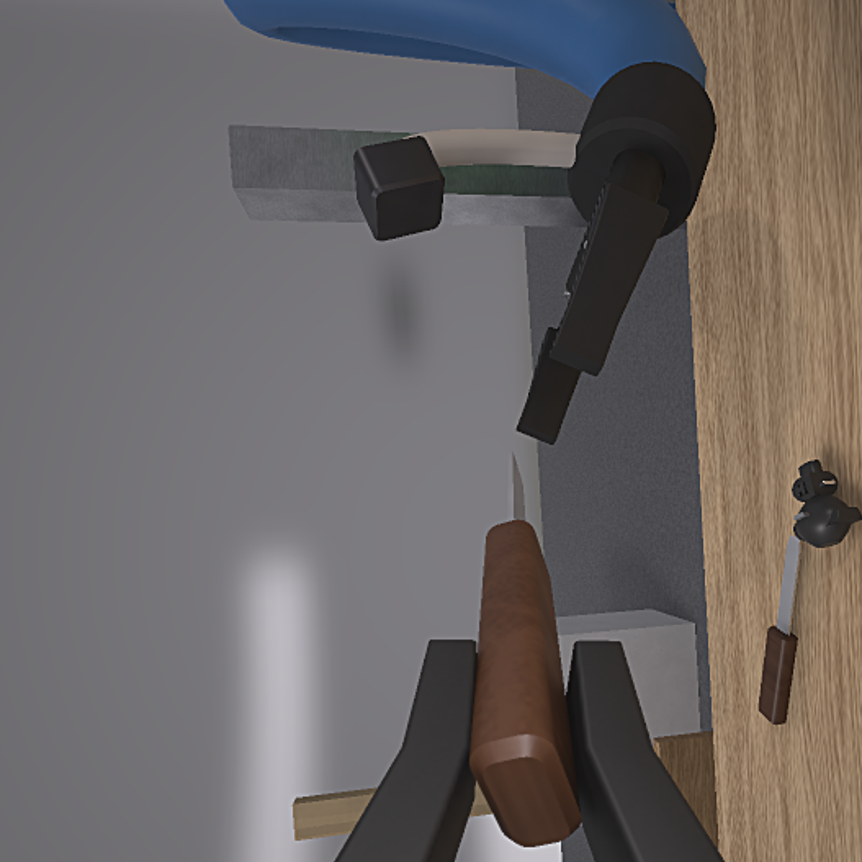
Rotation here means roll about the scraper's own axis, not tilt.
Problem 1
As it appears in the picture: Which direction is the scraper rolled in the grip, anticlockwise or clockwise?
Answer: Anticlockwise
